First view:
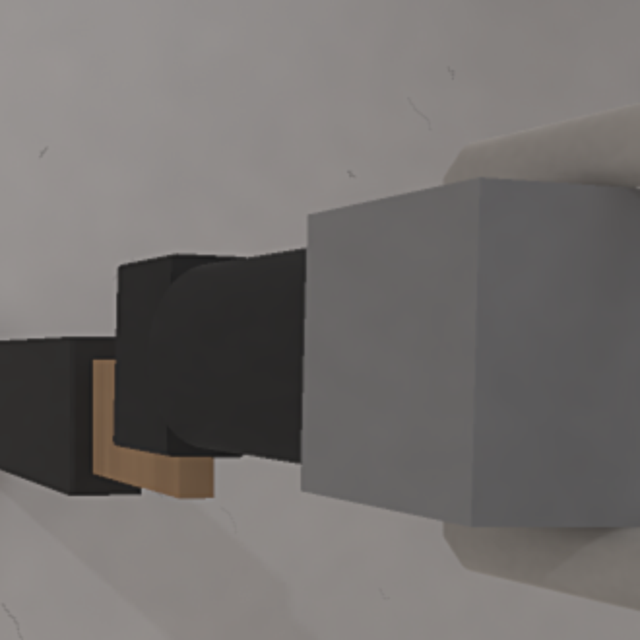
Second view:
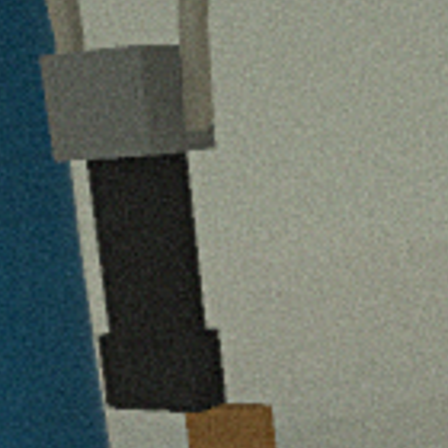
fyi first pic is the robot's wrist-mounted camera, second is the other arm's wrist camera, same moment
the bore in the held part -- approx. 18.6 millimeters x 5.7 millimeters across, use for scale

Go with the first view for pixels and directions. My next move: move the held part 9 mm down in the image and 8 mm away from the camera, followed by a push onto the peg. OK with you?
Not yet. Tilt the held part's rear end 2° towards the camera, pivoting on its leading end. Then make that move, and guide it straight on.
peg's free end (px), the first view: (196, 429)
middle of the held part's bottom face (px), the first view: (149, 356)
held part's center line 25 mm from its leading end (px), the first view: (262, 356)
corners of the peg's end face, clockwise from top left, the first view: (179, 360), (213, 360), (213, 498), (179, 499)
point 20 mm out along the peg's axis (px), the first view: (282, 441)
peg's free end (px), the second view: (227, 405)
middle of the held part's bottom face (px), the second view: (166, 405)
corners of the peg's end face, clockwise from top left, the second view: (183, 407), (196, 401), (271, 404), (259, 410)
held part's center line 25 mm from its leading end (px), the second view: (150, 275)
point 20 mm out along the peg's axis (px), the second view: (214, 304)
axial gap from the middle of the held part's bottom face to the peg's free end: 2 mm
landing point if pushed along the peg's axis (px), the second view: (167, 413)
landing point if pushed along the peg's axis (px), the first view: (144, 356)
